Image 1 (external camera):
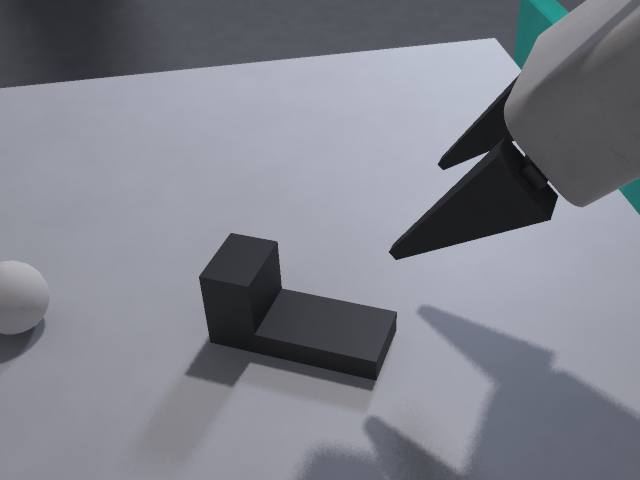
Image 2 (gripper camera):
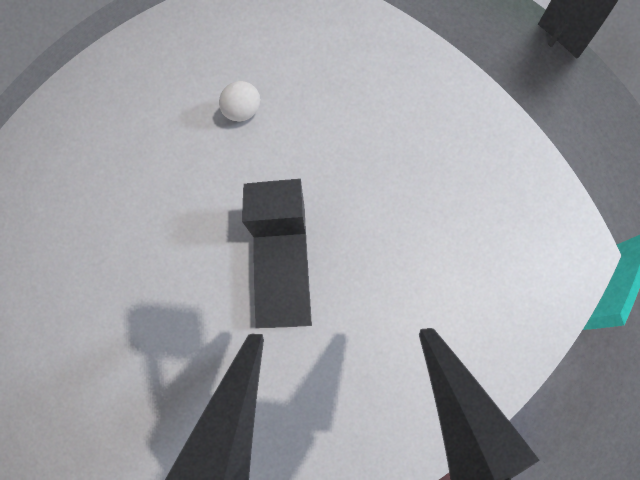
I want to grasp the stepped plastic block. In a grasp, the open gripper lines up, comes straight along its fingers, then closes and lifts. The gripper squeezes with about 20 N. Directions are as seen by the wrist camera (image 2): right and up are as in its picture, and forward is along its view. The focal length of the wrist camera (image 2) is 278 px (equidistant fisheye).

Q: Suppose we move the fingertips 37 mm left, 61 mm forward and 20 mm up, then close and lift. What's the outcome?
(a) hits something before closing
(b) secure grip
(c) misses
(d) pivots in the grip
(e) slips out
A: c
